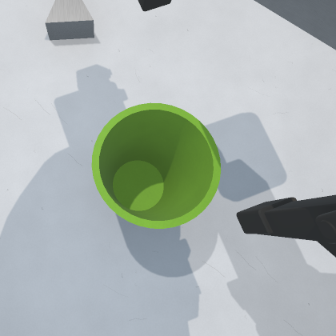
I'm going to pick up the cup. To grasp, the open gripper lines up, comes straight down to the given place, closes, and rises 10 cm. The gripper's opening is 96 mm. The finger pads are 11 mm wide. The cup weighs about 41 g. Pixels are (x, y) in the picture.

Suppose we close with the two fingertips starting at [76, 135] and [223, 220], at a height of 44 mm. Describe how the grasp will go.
It's held firmly, and lifts cleanly.
